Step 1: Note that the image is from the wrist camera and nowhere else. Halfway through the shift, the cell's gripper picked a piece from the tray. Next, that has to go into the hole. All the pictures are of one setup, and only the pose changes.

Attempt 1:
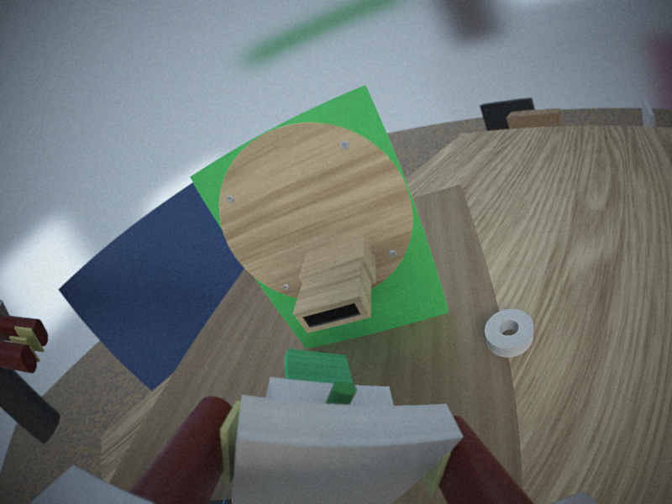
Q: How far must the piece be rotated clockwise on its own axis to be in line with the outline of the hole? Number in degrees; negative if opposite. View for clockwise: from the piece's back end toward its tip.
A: -41
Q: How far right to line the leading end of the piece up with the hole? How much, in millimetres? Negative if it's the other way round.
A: 3.7
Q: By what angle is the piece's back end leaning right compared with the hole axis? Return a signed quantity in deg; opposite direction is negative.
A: 13
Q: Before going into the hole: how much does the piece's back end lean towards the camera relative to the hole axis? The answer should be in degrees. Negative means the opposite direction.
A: 9
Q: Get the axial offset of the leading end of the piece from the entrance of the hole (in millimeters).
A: 25.1 mm

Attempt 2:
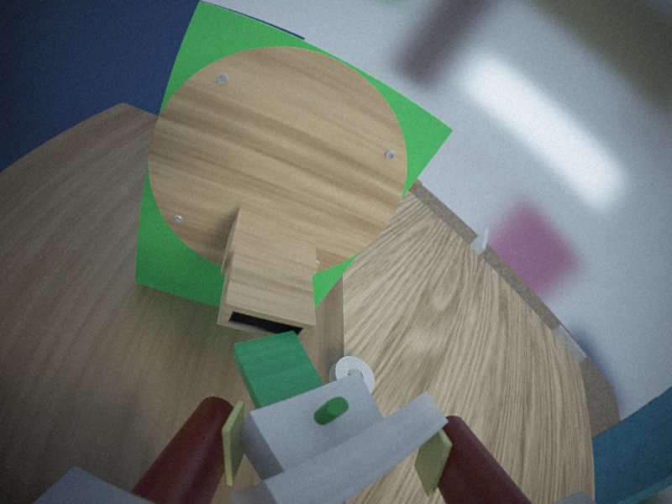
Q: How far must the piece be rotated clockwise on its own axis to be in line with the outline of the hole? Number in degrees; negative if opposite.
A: 3
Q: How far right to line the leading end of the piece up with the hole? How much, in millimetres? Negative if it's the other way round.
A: 0.9
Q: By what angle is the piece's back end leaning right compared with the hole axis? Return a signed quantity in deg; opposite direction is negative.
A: 25
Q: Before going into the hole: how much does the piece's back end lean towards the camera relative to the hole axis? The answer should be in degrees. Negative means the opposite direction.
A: -5
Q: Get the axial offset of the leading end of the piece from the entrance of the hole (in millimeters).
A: 5.3 mm

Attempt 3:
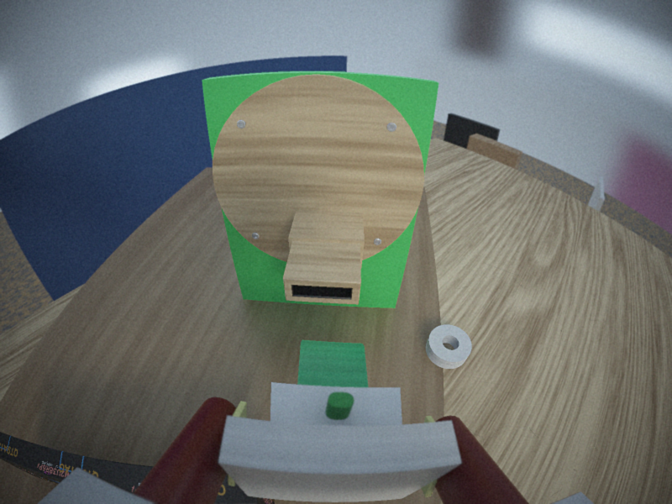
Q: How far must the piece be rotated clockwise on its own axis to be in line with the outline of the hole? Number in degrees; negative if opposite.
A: -5
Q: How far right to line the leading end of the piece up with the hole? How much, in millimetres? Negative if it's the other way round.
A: -6.3
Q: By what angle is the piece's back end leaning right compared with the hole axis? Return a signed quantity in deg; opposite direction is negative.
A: 3
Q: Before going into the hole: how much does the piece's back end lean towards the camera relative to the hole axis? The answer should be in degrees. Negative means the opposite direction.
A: 4
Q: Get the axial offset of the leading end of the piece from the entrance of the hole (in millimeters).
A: 26.6 mm

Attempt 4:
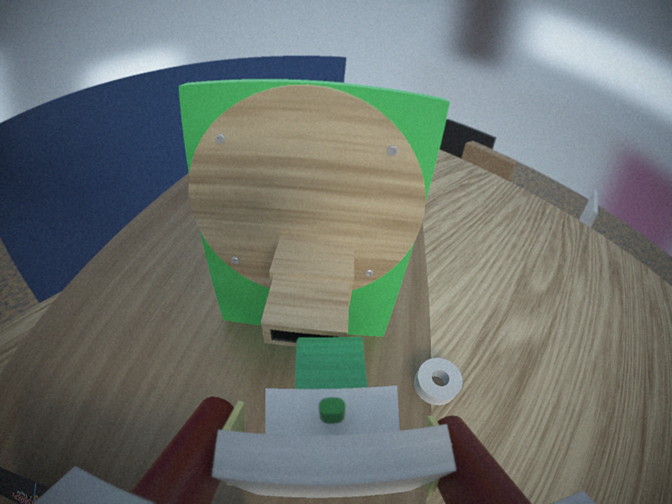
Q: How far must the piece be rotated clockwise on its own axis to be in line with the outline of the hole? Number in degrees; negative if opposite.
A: 4
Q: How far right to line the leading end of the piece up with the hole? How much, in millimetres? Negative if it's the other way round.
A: -10.4
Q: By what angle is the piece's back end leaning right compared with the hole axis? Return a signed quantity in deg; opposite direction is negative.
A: 5
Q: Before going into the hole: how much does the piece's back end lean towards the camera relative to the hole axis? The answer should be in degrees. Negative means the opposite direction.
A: 0
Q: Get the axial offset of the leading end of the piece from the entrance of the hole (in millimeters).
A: 2.6 mm

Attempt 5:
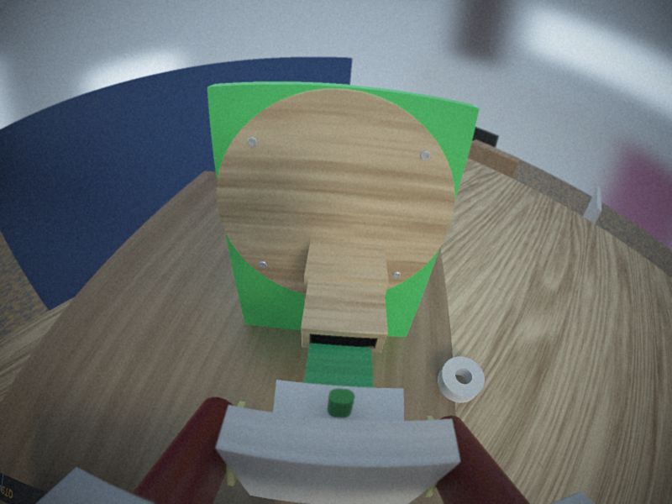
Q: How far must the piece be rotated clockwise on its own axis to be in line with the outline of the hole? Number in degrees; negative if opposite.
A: 0
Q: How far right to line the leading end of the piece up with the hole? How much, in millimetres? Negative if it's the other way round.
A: 1.2
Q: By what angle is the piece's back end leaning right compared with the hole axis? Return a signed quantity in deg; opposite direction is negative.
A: 0
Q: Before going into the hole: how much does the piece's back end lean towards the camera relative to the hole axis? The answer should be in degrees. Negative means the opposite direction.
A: 8
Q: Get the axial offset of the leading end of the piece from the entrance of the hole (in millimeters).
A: 3.1 mm

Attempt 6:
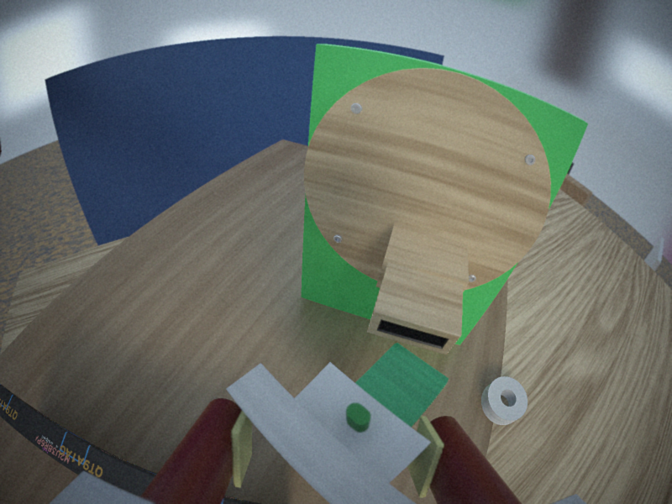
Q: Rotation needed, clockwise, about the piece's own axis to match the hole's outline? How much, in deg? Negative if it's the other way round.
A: 8
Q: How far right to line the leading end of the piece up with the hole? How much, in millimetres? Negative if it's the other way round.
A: -5.2
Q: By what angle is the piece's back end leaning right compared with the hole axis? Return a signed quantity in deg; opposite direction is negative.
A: -27
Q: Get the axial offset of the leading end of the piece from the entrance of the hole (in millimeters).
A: 9.2 mm

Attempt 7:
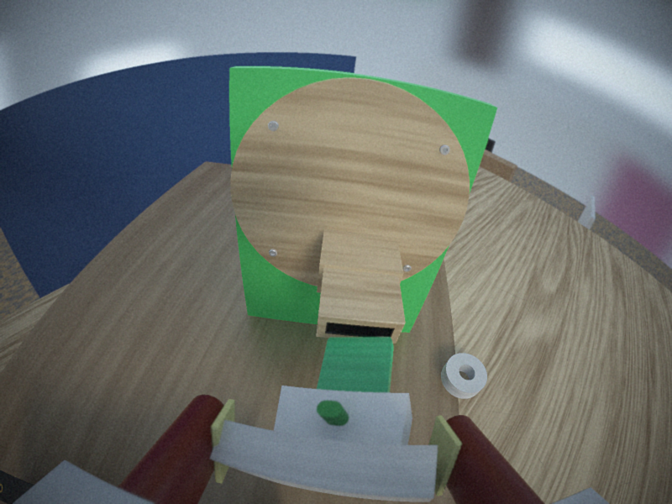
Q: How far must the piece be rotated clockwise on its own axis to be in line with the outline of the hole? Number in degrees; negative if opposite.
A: 21
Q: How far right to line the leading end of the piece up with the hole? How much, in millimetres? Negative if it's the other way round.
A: -0.5
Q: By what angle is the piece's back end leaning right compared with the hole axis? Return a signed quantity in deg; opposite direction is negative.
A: -8
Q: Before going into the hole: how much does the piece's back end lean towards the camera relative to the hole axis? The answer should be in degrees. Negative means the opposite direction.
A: -3
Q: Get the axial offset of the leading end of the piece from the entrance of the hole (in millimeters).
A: 6.1 mm

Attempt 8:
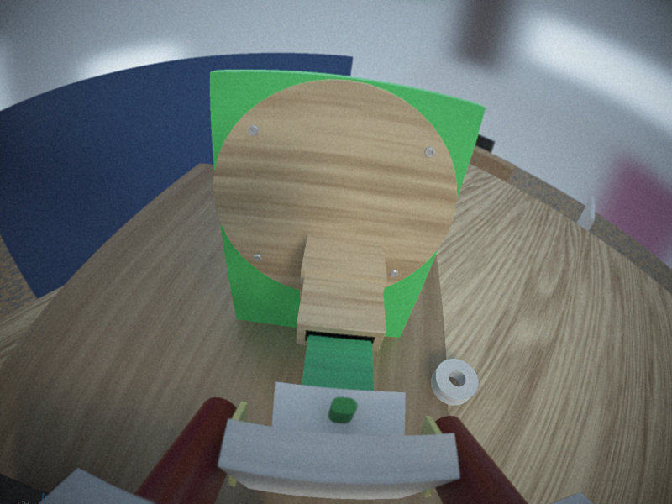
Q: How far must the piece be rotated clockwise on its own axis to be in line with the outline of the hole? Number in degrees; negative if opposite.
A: 0
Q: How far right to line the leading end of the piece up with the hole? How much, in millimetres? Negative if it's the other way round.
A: 0.0
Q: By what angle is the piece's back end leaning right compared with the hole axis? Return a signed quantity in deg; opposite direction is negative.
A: 0
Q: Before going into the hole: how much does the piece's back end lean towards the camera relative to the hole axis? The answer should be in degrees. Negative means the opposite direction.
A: 0
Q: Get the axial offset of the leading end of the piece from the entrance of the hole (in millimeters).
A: 1.4 mm
